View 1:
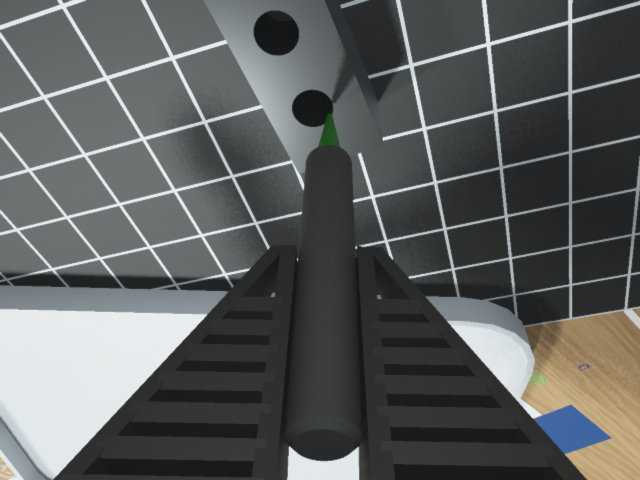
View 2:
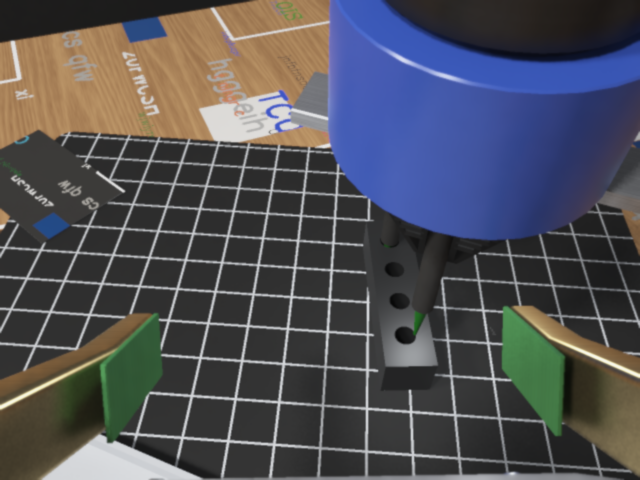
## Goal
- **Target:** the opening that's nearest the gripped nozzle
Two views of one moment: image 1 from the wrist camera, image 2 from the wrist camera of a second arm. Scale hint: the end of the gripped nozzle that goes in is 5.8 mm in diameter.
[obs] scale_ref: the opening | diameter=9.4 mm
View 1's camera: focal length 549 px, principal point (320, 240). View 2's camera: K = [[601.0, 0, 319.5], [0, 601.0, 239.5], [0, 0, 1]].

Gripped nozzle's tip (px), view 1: (329, 116)
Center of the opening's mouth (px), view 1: (312, 108)
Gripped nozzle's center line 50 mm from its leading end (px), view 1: (326, 271)
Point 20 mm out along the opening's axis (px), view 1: (309, 158)
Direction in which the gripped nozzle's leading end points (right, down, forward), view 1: [0.02, -0.65, 0.76]
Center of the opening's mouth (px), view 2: (405, 335)
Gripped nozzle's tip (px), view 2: (414, 334)
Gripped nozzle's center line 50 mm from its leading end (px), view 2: (435, 254)
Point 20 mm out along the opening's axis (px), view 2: (411, 308)
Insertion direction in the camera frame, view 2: [-0.03, 0.67, 0.74]
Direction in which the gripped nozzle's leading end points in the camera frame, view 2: [-0.04, 0.70, 0.71]
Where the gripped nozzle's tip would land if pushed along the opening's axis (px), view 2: (413, 338)
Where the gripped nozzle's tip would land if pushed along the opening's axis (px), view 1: (329, 109)
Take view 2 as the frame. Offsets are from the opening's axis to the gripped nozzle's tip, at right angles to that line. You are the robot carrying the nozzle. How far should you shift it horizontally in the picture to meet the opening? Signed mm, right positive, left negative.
-4 mm
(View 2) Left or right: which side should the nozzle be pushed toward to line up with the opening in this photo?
left
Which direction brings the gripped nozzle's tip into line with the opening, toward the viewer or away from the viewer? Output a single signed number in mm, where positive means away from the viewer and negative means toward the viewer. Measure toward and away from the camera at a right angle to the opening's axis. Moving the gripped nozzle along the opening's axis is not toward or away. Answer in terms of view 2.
0
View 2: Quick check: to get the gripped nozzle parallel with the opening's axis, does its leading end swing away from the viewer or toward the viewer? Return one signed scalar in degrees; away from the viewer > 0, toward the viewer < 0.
+2
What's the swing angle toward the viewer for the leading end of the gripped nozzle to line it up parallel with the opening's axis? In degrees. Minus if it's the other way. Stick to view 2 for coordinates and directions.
-2
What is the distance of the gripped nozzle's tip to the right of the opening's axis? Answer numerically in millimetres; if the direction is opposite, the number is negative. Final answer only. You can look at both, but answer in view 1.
+4
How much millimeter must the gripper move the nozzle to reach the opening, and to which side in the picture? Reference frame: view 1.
4 mm to the left
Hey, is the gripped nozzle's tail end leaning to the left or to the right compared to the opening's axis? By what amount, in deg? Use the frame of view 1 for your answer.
0 deg
